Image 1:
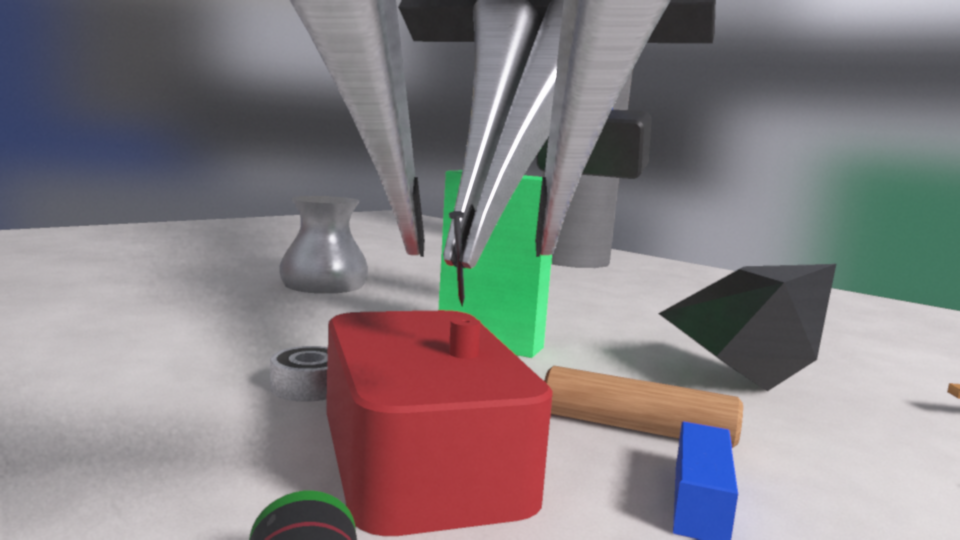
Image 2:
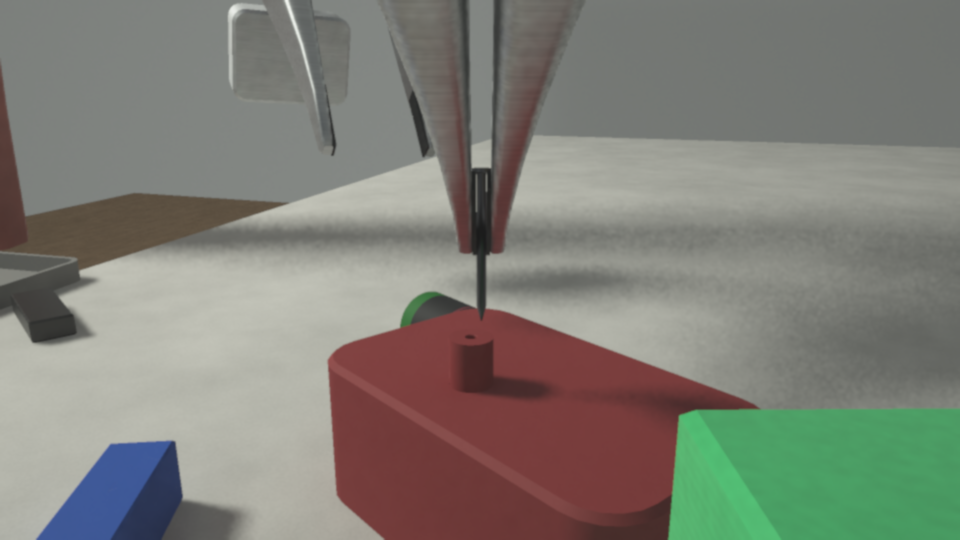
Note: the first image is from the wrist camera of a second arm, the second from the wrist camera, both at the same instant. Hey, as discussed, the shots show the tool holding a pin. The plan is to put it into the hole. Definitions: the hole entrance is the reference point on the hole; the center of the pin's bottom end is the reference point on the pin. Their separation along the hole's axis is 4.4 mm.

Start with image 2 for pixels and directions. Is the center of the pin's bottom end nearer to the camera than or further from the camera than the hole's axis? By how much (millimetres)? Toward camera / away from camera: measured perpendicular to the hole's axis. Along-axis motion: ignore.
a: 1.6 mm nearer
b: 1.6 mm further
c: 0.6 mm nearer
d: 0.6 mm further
a
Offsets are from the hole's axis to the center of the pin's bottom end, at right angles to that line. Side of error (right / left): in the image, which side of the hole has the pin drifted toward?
Right
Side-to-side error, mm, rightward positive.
2.3 mm
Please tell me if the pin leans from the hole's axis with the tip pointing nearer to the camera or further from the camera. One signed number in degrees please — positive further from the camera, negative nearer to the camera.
-16
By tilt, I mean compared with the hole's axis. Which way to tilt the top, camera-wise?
Toward the camera.
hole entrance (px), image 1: [465, 321]
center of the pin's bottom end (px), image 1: [462, 306]
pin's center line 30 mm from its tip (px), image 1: [457, 223]
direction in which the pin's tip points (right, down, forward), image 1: [0.04, 0.90, 0.43]
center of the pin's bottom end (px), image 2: [481, 320]
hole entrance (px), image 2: [471, 336]
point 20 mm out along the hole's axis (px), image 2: [470, 250]
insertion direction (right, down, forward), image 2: [0.00, 0.96, 0.28]
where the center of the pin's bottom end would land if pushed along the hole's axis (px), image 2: [481, 339]
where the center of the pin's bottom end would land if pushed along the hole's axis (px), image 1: [461, 319]
